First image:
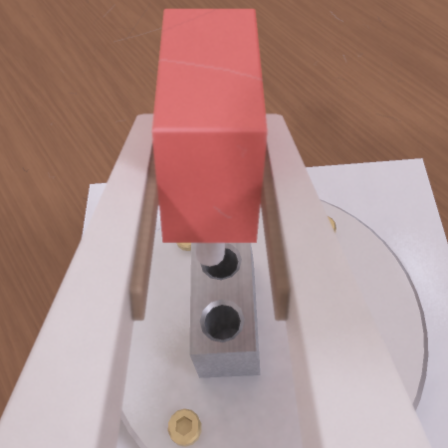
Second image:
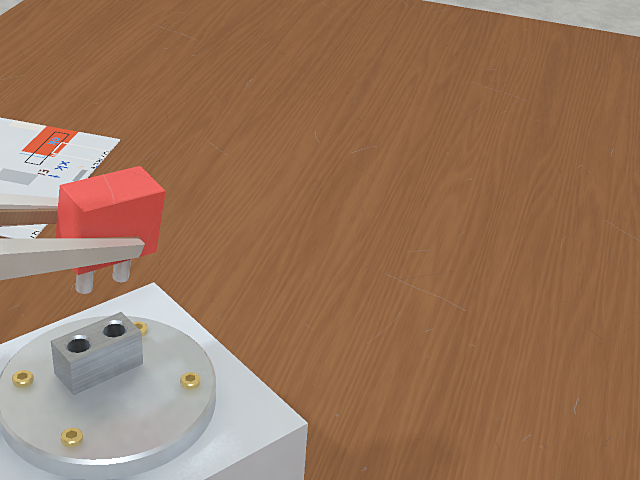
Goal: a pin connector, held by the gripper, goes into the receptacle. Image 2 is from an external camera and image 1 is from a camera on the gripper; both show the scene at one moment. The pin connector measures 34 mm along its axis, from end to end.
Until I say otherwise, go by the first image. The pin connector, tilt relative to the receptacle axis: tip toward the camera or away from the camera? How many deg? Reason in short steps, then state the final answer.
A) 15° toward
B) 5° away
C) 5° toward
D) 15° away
If it were straight, the pin connector would be seen about 32° from end-on
It's seen about 37° from end-on
Its upper end leans 37 - 32 = 5° away from the camera, so its tip points toward the camera
Answer: C

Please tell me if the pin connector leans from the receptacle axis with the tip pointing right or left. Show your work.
Tip at (209, 223)
30 mm back along its center line: (209, 84)
If it were straight, that would be at (181, 101)
The difference has a component of 32.0 px right
At about 7.67 px/mm, that's 32.0 / 7.67 = 4.2 mm
Its upper end leans asin(4.2 / 30) = 8° that way, so its tip points left
Answer: Left

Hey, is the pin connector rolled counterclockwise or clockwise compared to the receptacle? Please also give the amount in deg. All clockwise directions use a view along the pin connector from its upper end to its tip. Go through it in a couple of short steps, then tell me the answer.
Across its tip, its midline runs from (196, 223) to (223, 223)
Matched to the receptacle, that would run from (196, 223) to (223, 223)
So it's rolled about 0°
Answer: 0°

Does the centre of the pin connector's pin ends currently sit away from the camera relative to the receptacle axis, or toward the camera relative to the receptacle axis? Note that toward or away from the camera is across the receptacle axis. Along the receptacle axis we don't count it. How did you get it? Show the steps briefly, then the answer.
The first image: tip at (209, 223), receptacle at (221, 289)
The second image: tip at (102, 282), receptacle at (96, 336)
Let g be the gap along the axis, d the offset away from the first image's camera, and s the offset to the right in the first image
s ≈ 0.7 mm
In the first image it looks 10.9 mm out along the axis: 0.44 g + 0.9 d - 0.01 s = 10.9
In the second image it looks 15.1 mm out along the axis: 0.77 g + 0.39 d - 0.5 s = 15.1
Solving: g = 18.5 mm, d = 3.1 mm
Answer: Away
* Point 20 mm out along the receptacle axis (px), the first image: (208, 235)
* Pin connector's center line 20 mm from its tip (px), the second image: (108, 227)
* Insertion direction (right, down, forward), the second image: [-0.06, 0.82, 0.57]
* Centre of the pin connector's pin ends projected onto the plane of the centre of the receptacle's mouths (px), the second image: (106, 332)
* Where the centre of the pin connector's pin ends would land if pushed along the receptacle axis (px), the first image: (221, 273)

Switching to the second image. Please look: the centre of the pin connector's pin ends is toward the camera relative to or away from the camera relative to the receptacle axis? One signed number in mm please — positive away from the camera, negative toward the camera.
+1.4

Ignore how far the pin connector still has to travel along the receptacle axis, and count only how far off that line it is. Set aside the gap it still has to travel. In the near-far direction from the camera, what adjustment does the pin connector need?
Move it nearer the camera.

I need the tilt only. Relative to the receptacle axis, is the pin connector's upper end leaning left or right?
Right

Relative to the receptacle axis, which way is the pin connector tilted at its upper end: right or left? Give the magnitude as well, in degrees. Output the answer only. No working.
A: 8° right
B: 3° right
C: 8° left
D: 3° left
A
